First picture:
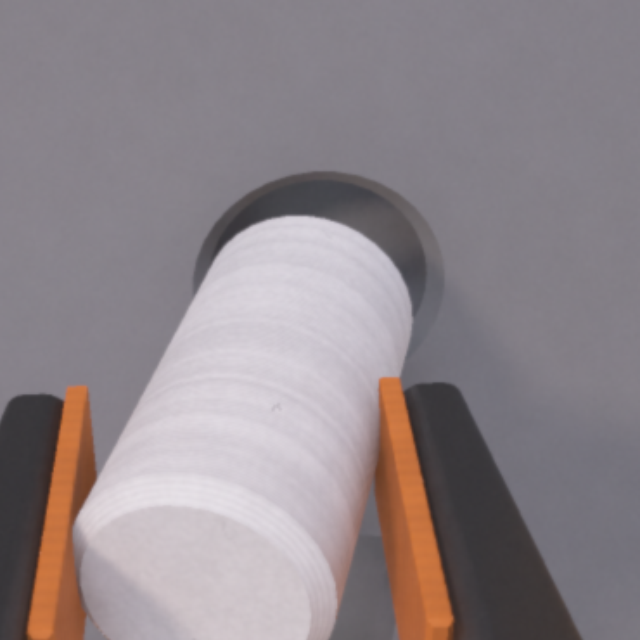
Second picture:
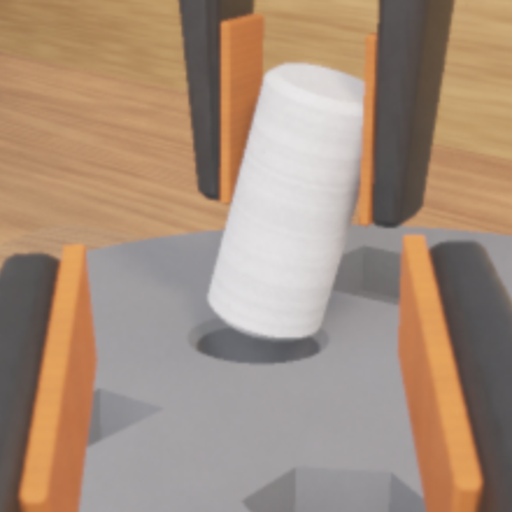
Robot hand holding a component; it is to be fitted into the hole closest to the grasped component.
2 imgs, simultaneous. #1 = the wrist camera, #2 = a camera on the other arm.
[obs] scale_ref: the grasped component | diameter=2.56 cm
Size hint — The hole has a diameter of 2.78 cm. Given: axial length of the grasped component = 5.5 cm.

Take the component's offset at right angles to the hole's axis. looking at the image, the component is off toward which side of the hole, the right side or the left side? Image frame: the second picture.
the right side

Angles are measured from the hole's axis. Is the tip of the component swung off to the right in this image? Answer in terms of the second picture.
No.

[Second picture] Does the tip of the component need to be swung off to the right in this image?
Yes.

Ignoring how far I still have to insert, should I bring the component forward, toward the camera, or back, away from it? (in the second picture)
I should bring it back.

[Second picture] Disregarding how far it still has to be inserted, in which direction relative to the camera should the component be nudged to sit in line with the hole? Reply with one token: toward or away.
away

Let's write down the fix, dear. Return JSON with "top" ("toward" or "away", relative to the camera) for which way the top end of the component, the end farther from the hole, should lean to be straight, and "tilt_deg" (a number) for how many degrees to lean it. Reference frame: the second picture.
{"top": "away", "tilt_deg": 7}

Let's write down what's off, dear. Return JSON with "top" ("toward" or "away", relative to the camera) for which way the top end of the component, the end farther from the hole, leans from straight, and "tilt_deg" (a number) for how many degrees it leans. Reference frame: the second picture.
{"top": "toward", "tilt_deg": 7}
